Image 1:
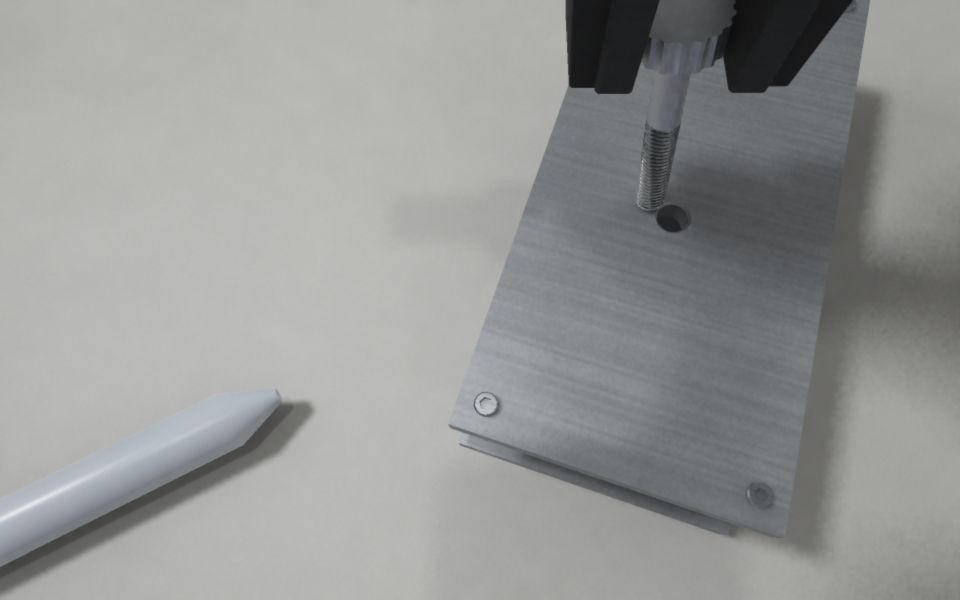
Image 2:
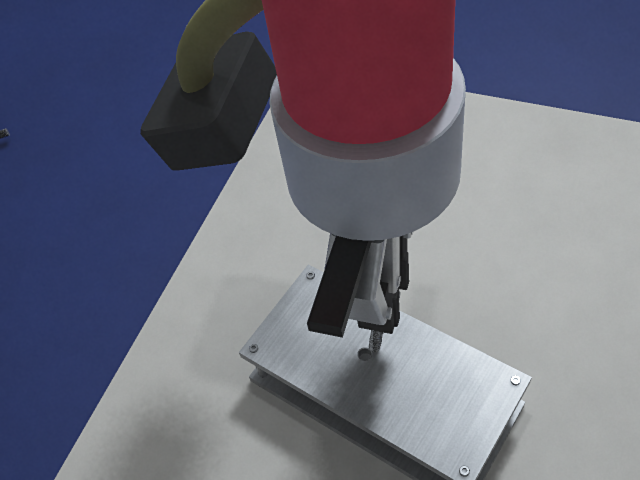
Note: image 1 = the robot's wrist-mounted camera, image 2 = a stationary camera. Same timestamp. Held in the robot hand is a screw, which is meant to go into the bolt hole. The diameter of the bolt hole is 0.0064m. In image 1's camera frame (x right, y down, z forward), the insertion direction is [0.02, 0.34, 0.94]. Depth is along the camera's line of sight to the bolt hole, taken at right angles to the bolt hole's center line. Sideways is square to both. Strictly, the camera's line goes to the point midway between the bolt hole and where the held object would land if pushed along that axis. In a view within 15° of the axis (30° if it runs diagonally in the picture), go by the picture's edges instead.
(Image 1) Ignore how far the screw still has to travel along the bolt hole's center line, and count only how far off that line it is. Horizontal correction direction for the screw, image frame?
right
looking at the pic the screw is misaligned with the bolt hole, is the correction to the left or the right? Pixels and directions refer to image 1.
to the right
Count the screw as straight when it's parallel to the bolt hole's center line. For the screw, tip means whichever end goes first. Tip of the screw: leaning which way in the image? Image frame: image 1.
Right
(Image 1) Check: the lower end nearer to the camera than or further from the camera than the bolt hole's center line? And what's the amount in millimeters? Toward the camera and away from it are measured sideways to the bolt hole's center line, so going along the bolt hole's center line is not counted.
1.1 mm further
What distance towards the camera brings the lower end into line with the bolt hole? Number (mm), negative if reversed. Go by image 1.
+1.1
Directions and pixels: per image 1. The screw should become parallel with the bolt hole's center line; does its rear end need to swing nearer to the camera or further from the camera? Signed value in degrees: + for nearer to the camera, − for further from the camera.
+3
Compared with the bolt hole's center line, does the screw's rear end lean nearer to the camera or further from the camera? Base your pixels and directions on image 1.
further
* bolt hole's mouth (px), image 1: (673, 217)
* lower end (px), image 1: (649, 199)
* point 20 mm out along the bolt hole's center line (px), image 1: (704, 162)
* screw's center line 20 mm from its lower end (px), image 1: (661, 131)
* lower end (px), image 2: (374, 346)
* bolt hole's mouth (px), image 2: (364, 354)
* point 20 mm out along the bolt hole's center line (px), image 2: (362, 333)
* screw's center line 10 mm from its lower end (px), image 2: (376, 335)
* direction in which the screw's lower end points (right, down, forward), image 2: [-0.04, 0.66, 0.75]
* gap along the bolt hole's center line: 0.6 mm
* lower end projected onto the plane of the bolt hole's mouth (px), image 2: (374, 347)
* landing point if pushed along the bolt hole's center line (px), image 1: (649, 201)
